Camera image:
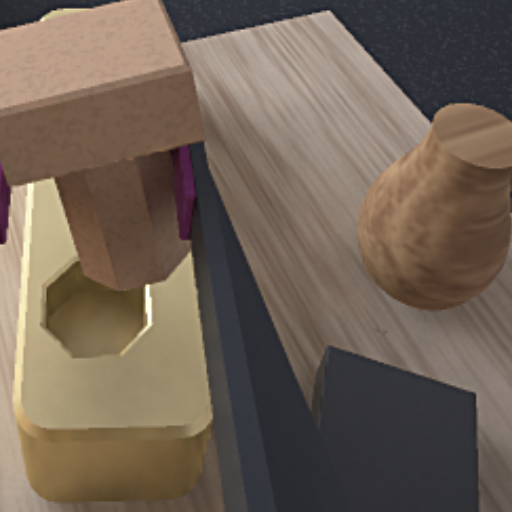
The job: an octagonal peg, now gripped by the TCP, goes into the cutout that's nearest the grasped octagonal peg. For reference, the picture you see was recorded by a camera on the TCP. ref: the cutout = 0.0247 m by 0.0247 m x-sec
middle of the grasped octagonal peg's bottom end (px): (135, 250)
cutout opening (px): (96, 303)
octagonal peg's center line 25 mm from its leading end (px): (111, 160)
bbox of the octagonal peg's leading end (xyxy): [86, 215, 187, 289]
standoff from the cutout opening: 23 mm
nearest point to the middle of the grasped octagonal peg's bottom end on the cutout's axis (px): (95, 251)
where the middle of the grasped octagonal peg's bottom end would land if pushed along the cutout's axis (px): (133, 302)
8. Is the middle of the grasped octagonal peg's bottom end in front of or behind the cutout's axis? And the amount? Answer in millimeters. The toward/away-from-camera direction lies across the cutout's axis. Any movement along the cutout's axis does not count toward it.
1 mm behind
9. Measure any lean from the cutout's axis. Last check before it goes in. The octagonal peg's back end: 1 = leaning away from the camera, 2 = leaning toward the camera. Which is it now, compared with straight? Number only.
1
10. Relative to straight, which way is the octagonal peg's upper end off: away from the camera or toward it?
Its upper end is off away from the camera.
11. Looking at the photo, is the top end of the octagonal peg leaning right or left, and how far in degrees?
Left, 13°
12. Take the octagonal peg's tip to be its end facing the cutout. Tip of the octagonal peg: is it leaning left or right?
Right.
